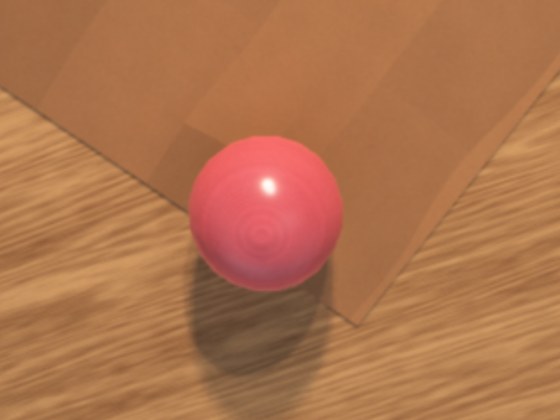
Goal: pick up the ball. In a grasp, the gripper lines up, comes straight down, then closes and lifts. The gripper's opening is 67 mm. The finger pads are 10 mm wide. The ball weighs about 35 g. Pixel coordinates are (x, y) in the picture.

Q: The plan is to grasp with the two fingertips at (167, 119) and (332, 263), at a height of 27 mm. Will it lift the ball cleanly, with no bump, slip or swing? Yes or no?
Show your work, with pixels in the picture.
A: Way in: clear.
The fingers overlap it by 21 mm from their tips.
Width at the pads: 47 mm
Once gripped, the pads press on it about 10° from head-on.
Weight: about 35 g
Center of mass: (266, 213), 3 mm horizontally from the middle of where it's gripped
The pads can hold that.
Answer: Yes
